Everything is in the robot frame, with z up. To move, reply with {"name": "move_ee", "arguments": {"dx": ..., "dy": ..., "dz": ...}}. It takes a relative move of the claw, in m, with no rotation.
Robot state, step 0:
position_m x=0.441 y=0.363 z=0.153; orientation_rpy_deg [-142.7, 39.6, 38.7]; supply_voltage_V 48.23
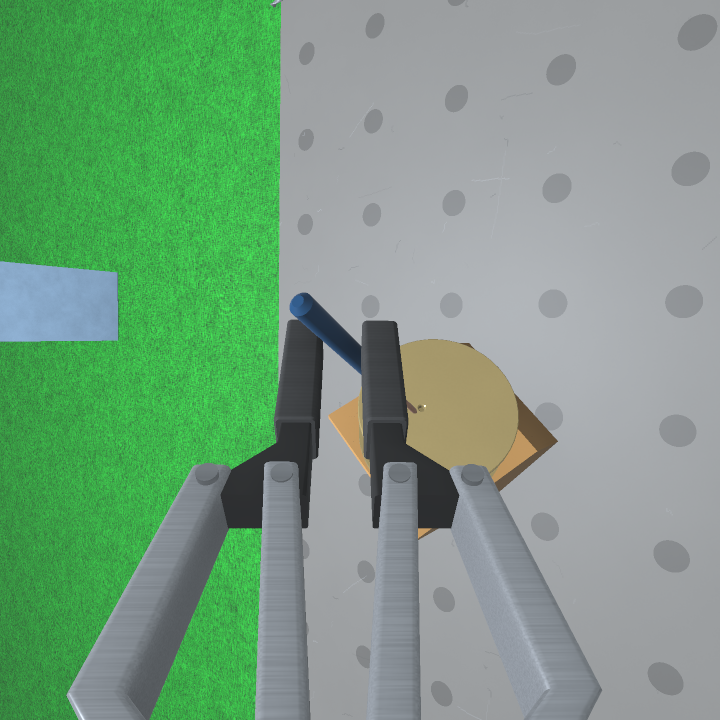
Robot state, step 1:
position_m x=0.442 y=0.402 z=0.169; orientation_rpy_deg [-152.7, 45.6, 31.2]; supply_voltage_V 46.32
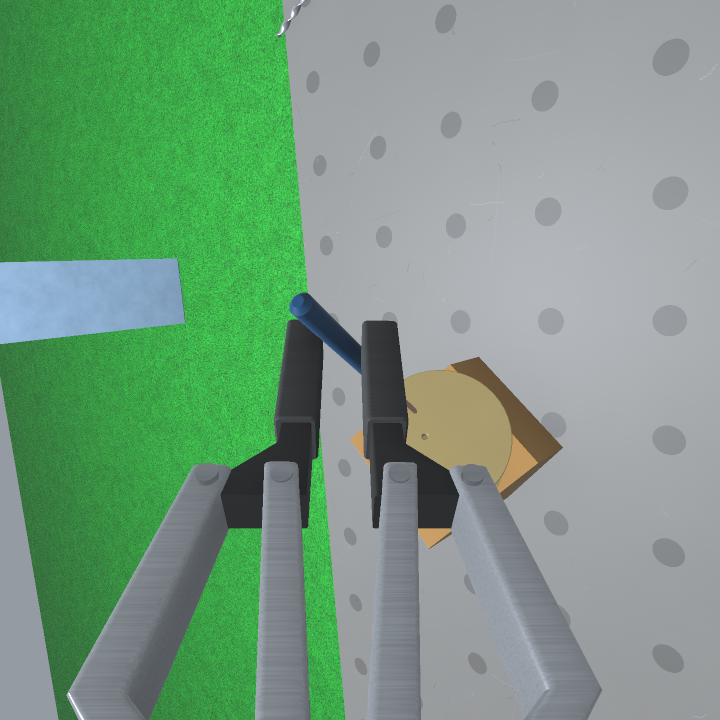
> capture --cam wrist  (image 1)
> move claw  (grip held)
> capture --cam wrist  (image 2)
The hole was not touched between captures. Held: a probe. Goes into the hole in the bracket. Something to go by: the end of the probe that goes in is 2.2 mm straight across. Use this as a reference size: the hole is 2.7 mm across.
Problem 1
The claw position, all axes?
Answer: x=0.442 y=0.402 z=0.169

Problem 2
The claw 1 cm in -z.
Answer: {"name": "move_ee", "arguments": {"dx": 0.000, "dy": 0.000, "dz": -0.010}}
